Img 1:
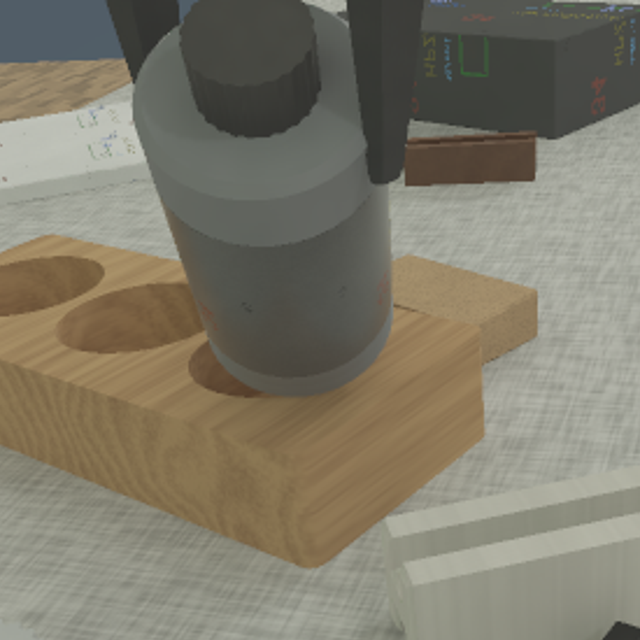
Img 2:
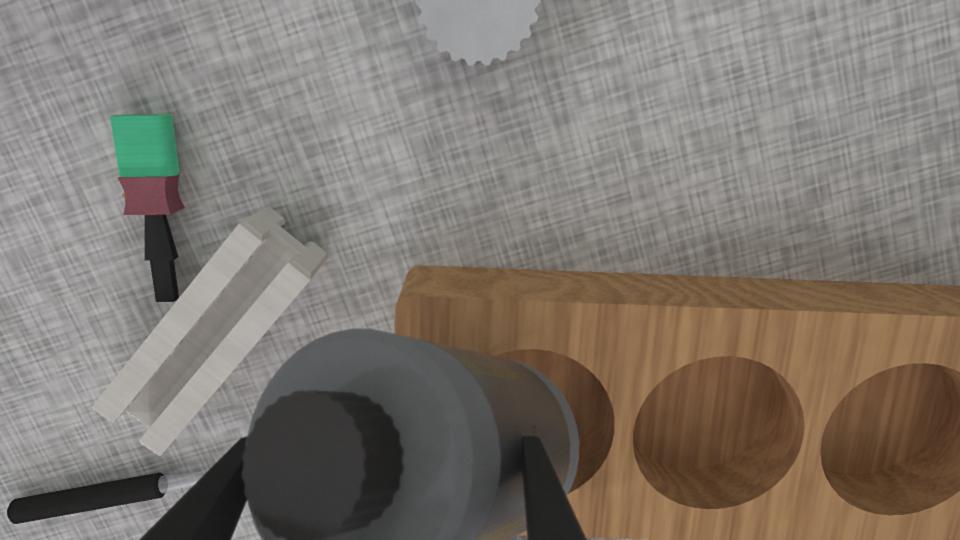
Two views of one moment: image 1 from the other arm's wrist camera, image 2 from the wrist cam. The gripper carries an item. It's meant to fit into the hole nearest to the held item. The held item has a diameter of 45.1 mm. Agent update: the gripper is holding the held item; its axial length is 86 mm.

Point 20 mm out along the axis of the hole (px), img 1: (271, 276)
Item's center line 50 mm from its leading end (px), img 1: (274, 179)

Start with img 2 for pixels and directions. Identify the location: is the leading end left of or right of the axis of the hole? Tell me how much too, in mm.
Left, 8.9 mm
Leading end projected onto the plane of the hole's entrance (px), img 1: (306, 362)
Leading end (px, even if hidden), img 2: (497, 444)
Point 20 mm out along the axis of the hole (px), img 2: (534, 467)

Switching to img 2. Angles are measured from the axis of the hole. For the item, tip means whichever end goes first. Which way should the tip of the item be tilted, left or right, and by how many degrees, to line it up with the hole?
Left, 19.1 degrees

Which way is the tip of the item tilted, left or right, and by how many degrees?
Right, 19.1 degrees
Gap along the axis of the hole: 11.9 mm
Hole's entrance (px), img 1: (283, 352)
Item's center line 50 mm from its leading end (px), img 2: (411, 453)

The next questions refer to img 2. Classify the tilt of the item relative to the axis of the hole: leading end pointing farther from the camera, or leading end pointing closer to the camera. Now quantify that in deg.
Farther, 29.9°
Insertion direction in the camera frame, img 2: [0.00, -0.28, 0.96]
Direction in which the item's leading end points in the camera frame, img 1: [0.03, 0.34, 0.94]
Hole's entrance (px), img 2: (528, 428)
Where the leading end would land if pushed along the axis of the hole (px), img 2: (496, 422)

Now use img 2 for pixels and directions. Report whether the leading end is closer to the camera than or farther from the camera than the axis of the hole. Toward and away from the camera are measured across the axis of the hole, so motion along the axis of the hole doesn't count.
Closer

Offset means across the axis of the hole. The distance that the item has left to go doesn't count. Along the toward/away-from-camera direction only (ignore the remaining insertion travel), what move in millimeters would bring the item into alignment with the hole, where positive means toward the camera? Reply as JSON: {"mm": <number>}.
{"mm": -2.9}
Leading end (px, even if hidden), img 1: (299, 317)
